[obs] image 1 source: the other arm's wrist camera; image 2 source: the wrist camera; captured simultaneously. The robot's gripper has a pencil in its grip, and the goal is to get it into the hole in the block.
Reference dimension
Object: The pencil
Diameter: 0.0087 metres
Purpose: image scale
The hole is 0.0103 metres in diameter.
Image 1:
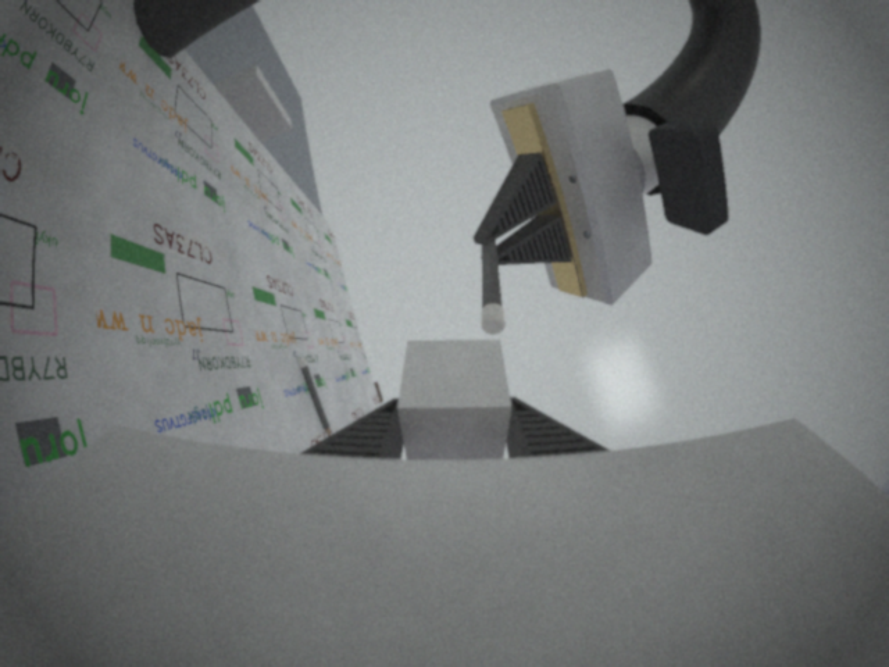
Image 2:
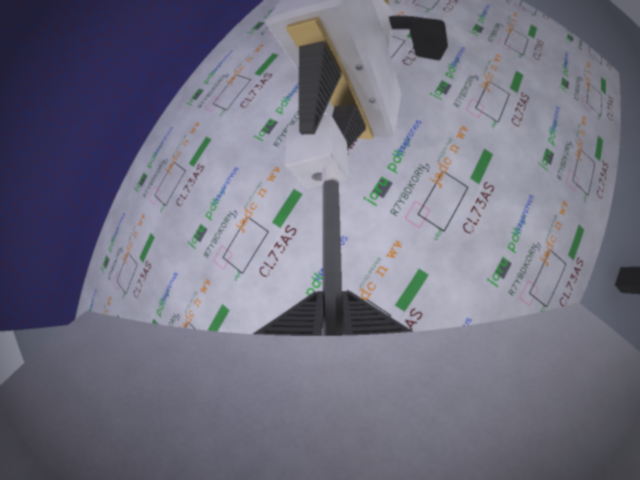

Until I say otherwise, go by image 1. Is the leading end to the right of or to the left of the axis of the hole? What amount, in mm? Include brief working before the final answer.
Leading end at [493, 326], hole at [443, 372]
Gap along the axis ≈ 8.6 mm
Pushed straight in, it lands at [495, 341]
Its miss has a component of 54.1 px to the right
Scale that way ≈ 2.87 px/mm
Offset = 54.1 / 2.87 = 18.9 mm
Answer: 18.9 mm right

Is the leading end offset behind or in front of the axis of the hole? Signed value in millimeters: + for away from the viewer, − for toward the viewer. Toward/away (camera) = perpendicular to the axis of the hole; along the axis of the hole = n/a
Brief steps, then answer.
Image 1: leading end at [493, 326], hole at [443, 372]
Image 2: leading end at [330, 169], hole at [319, 176]
Let g be the gap along the axis, d the offset away from image 1's camera, and s the offset to the right in image 1
s ≈ 18.9 mm
In image 1 it looks 16.8 mm out along the axis: 0.67 g - 0.74 d + 0.08 s = 16.8
In image 2 it looks -4.1 mm out along the axis: 0.85 g + 0.18 d - 0.49 s = -4.1
Solving: g = 8.8 mm, d = -12.7 mm
Answer: -12.7

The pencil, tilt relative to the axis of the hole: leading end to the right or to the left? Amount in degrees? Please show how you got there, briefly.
Leading end at [493, 326]
50 mm back along its center line: [490, 264]
If it were straight, that would be at [483, 266]
The difference has a component of 7.1 px to the right
At about 2.11 px/mm, that's 7.1 / 2.11 = 3.4 mm
Its tail end leans asin(3.4 / 50) = 4° that way, so its leading end points to the left
Answer: 4° left
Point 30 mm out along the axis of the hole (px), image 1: [444, 325]
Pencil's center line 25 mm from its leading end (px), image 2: [331, 210]
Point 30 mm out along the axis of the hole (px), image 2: [320, 221]
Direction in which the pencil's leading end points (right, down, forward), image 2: [0.00, -0.93, 0.38]
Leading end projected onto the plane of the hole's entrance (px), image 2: [329, 156]
